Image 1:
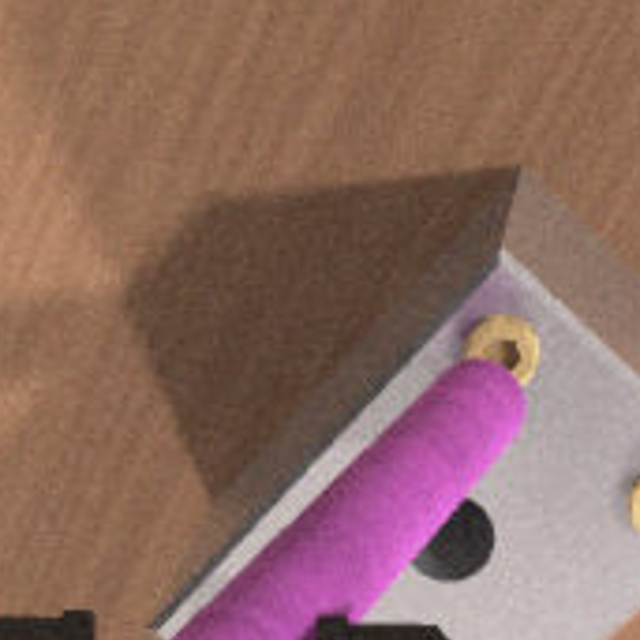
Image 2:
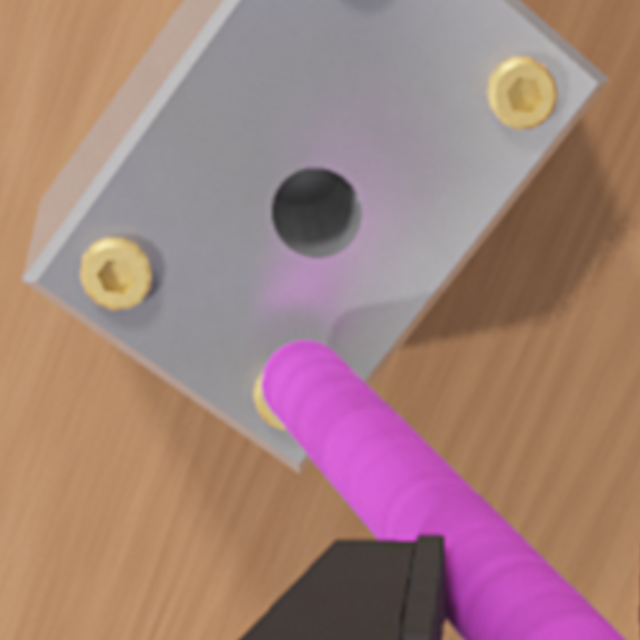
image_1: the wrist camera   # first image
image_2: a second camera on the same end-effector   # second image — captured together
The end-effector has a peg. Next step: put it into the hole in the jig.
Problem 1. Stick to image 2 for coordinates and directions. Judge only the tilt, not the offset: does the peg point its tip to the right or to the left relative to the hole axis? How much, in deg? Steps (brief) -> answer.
Tip at (304, 383)
50 mm back along its center line: (506, 602)
If it were straight, that would be at (356, 623)
The difference has a component of 152.3 px to the right
At about 15.93 px/mm, that's 152.3 / 15.93 = 9.6 mm
Its rear end leans asin(9.6 / 50) = 11° that way, so its tip points to the left
So: 11° left

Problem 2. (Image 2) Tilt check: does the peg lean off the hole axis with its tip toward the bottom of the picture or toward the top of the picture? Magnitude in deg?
0°

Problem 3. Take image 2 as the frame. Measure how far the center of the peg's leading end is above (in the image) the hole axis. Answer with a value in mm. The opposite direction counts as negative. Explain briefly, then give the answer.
Tip at (304, 383), hole at (316, 213)
Gap along the axis ≈ 5.9 mm
Pushed straight in, it lands at (299, 362)
Its miss has a component of 148.5 px toward the bottom of the picture
Scale that way ≈ 11.63 px/mm
Offset = 148.5 / 11.63 = 12.8 mm
So: -12.8
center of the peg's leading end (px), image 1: (478, 406)
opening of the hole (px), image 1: (447, 537)
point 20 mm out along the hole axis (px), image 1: (424, 633)
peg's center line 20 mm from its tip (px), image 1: (401, 489)
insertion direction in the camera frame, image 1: [0.15, -0.47, 0.87]
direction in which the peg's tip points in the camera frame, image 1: [0.33, -0.45, 0.83]
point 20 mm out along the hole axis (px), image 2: (335, 272)
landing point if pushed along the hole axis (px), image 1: (484, 383)
